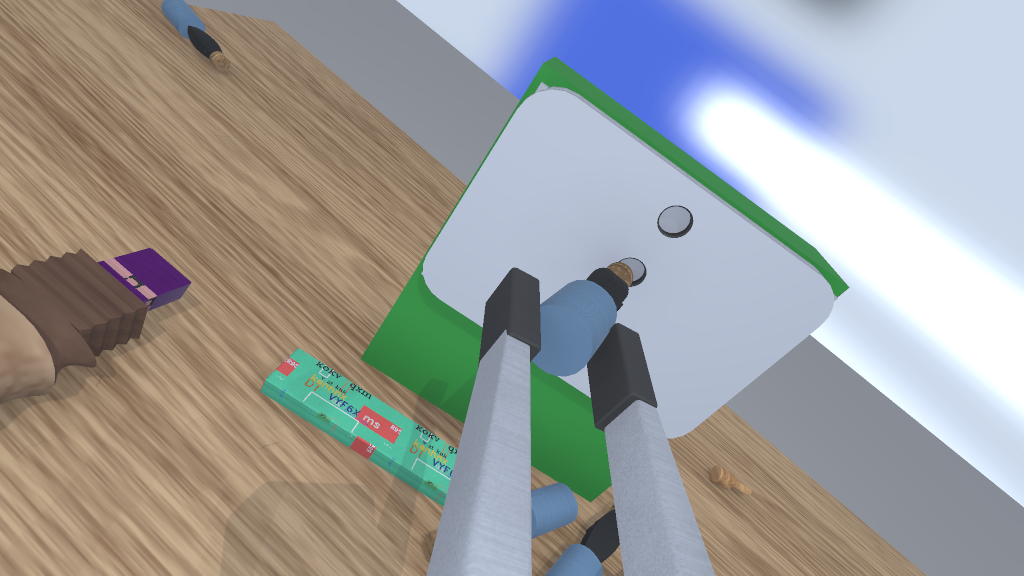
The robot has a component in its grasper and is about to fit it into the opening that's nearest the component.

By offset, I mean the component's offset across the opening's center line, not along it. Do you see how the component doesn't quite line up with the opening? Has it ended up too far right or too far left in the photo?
It's ended up too far left.

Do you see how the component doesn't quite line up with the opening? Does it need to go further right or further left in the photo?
It needs to go further right.

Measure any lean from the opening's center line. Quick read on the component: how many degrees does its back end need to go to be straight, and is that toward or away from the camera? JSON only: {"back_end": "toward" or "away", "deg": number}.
{"back_end": "away", "deg": 14}

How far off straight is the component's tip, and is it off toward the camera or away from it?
14°, away from the camera

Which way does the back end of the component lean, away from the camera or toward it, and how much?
Toward the camera, 14 degrees.

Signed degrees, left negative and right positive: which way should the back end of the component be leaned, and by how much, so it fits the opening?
+11°
